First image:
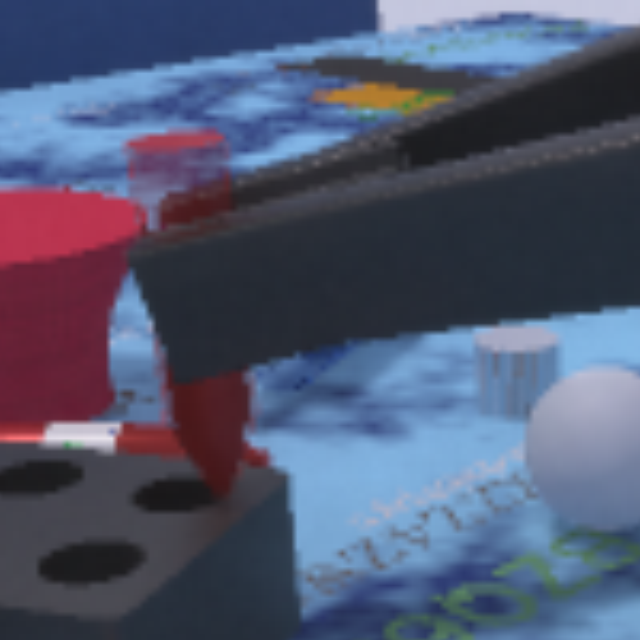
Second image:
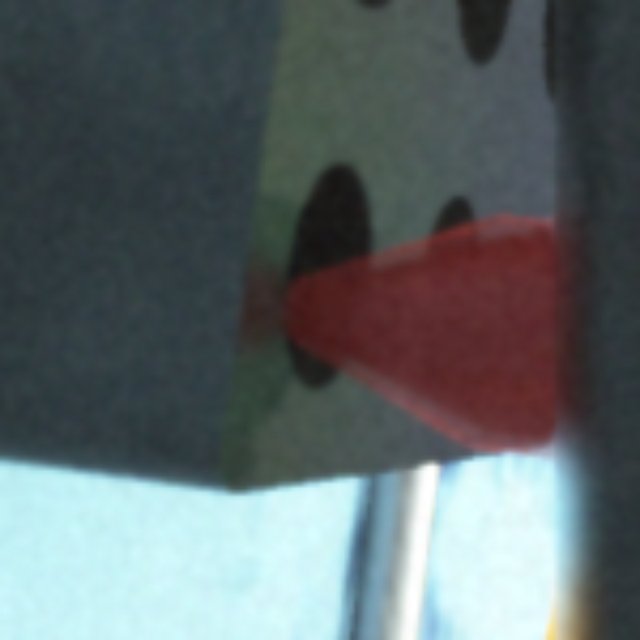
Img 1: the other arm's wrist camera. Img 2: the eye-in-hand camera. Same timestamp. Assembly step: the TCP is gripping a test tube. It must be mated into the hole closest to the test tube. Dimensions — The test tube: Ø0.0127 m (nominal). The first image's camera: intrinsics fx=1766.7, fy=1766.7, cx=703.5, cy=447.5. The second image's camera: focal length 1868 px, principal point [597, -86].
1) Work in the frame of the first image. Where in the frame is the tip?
[222, 490]

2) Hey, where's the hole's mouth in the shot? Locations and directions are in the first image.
[180, 494]

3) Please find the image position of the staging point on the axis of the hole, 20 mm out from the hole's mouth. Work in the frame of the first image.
[166, 359]

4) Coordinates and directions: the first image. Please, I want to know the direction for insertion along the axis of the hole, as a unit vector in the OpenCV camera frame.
[-0.01, 0.93, 0.37]

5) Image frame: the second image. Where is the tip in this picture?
[294, 308]

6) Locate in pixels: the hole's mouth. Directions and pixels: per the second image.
[330, 274]

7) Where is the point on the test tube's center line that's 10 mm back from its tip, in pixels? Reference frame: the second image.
[464, 328]

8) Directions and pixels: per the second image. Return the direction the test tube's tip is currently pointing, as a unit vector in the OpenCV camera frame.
[-0.97, -0.06, 0.21]

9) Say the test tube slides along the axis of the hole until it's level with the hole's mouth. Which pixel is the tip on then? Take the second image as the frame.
[290, 307]

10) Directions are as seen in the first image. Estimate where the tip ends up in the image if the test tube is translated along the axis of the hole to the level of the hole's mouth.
[222, 492]

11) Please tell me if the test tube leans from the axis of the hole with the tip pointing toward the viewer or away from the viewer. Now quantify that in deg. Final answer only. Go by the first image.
1° toward

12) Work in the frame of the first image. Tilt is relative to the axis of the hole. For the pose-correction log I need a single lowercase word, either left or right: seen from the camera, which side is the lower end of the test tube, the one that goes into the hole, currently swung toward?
right

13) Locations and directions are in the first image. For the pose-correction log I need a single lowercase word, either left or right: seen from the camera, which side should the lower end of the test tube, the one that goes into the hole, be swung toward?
left

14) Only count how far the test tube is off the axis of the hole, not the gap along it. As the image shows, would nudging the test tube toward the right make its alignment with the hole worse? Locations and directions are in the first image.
Yes

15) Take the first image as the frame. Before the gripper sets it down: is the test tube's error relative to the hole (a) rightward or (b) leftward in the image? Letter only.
a
